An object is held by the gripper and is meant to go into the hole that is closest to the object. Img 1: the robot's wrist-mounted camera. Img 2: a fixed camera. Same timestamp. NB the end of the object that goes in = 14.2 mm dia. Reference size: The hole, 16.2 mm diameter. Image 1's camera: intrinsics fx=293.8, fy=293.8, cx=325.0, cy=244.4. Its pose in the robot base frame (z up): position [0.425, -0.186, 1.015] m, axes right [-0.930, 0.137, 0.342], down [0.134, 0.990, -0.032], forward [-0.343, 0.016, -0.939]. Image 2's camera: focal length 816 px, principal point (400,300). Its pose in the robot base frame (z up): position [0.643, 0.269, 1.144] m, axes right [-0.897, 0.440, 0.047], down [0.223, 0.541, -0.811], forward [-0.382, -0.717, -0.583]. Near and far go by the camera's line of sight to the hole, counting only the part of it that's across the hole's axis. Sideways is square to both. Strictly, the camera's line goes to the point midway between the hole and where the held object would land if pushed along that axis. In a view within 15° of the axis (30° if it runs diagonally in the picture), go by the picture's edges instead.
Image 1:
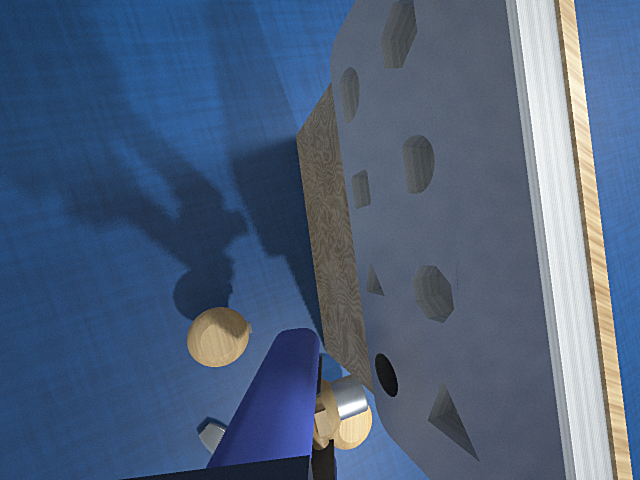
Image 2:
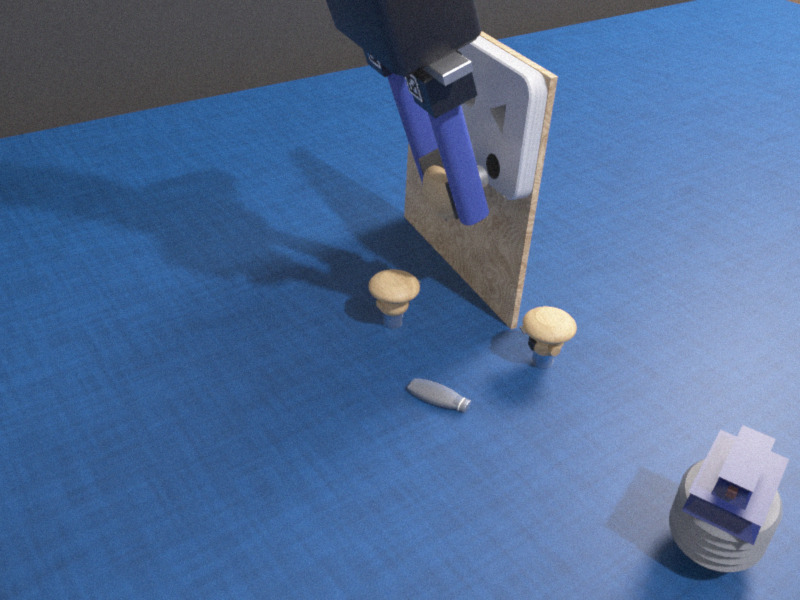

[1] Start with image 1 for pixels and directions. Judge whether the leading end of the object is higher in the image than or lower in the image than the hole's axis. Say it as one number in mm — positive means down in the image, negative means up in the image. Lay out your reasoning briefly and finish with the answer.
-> Tip at (361,391), hole at (385,374)
Gap along the axis ≈ 10.6 mm
Pushed straight in, it lands at (384,383)
Its miss has a component of 7.9 px down in the image
Scale that way ≈ 2.74 px/mm
Offset = 7.9 / 2.74 = 2.9 mm
=> 2.9

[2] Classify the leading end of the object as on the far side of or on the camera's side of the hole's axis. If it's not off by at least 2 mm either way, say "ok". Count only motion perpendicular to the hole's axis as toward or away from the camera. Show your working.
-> Image 1: tip at (361,391), hole at (385,374)
Image 2: tip at (482,175), hole at (492,166)
Let g be the gap along the axis, d the offset away from image 1's camera, and s the offset downward in image 1
s ≈ 2.9 mm
In image 1 it looks 11.5 mm out along the axis: 0.9 g + 0.43 d - 0.01 s = 11.5
In image 2 it looks 4.5 mm across the axis (down is positive): 1.0 d + 0.02 s = 4.5
Solving: g = 10.7 mm, d = 4.4 mm
=> Far side

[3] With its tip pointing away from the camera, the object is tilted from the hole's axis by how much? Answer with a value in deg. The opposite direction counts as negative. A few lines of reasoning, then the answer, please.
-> Tip at (361,391)
10 mm back along its center line: (337,399)
If it were straight, that would be at (338,399)
The difference has a component of 1.3 px away from the camera
At about 0.71 px/mm, that's 1.3 / 0.71 = 1.8 mm
Its rear end leans asin(1.8 / 10) = 10° that way, so its tip points towards the camera
=> -10

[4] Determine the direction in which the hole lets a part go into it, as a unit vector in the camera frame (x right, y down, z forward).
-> [0.93, -0.13, 0.34]

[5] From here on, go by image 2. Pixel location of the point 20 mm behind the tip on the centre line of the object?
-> (456,186)

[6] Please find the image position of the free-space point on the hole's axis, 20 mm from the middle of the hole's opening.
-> (466,171)

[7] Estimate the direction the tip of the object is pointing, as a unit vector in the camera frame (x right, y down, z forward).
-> [0.84, -0.39, 0.37]

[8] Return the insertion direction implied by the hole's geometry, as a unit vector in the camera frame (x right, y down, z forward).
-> [0.90, -0.22, 0.38]

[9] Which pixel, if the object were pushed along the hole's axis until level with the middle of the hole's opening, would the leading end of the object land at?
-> (496,172)
